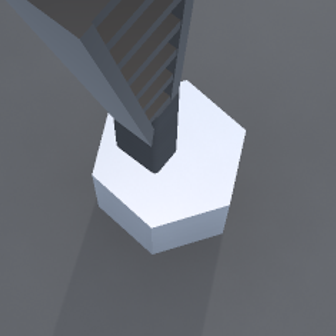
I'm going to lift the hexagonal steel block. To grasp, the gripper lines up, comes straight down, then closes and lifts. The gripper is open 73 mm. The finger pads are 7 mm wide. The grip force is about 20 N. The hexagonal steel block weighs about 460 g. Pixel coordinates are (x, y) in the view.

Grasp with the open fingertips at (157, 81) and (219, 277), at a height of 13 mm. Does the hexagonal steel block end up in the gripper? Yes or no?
Yes
